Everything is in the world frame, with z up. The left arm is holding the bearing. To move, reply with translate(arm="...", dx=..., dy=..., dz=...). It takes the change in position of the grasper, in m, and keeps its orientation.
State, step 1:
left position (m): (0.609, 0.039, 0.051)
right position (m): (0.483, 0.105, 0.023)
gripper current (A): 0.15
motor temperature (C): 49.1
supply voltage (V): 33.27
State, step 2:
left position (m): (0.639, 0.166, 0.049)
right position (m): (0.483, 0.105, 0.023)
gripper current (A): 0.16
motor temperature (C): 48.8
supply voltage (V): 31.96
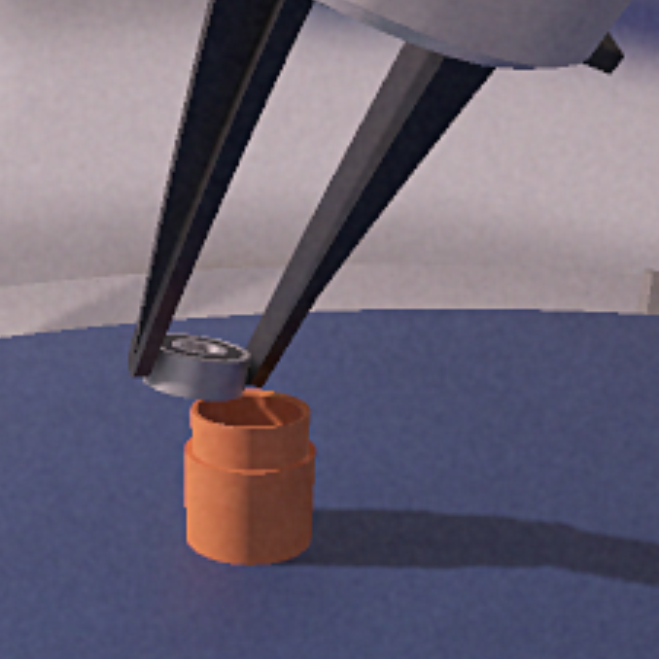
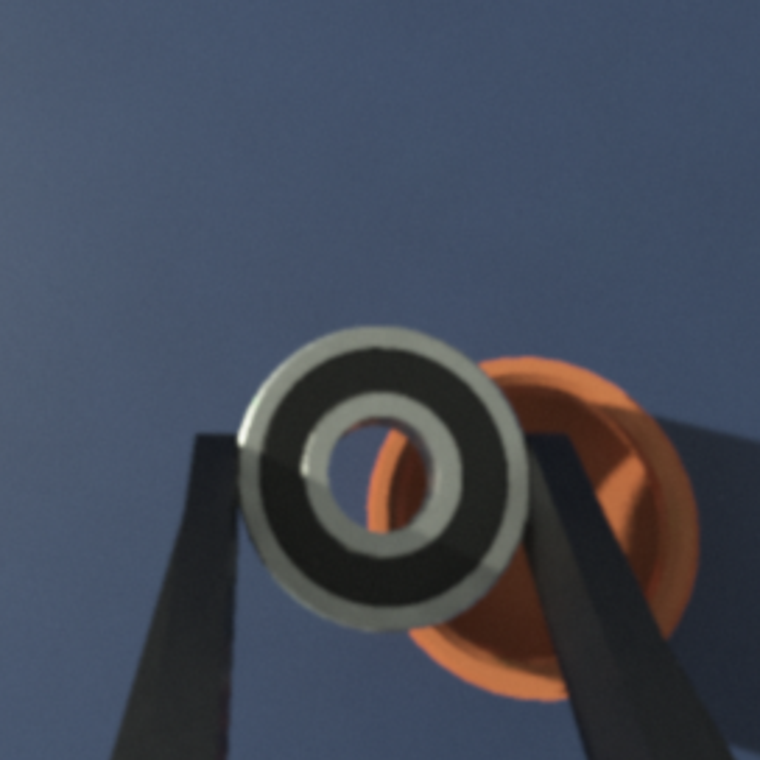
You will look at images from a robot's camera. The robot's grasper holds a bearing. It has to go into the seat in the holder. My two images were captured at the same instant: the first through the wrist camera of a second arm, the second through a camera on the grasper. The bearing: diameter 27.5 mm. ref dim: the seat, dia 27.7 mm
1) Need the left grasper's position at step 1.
(0.609, 0.039, 0.051)

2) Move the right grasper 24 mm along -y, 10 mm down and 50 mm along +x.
translate(arm="right", dx=0.050, dy=-0.024, dz=-0.010)
